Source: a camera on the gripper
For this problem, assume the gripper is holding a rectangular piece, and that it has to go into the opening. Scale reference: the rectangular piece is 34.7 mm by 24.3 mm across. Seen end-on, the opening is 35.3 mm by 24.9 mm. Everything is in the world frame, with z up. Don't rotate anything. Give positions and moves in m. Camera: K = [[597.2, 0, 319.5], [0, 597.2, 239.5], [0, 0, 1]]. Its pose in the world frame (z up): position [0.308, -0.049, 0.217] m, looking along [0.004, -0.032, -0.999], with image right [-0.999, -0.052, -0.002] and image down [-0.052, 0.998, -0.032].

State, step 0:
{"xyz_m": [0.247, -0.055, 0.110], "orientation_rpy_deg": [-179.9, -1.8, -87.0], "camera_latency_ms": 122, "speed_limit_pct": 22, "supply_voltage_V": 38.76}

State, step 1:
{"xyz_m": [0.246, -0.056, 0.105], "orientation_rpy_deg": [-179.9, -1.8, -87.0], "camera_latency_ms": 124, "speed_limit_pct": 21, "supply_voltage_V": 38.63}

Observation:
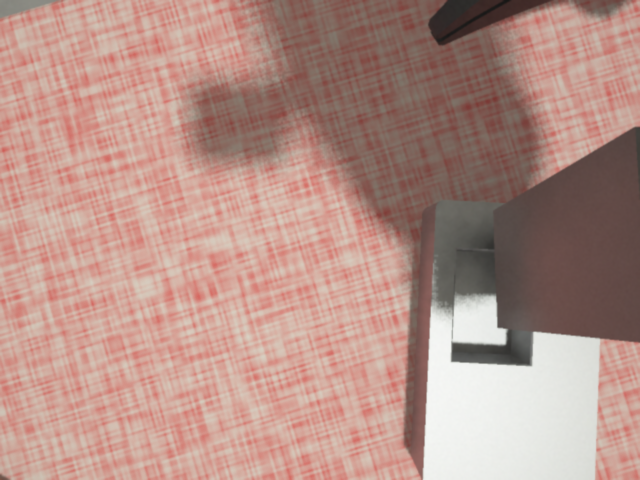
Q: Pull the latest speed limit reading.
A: 21%
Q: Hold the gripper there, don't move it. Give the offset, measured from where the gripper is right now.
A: [0.000, 0.000, 0.000]
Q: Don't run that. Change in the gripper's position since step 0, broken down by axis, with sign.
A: [-0.001, -0.001, -0.005]
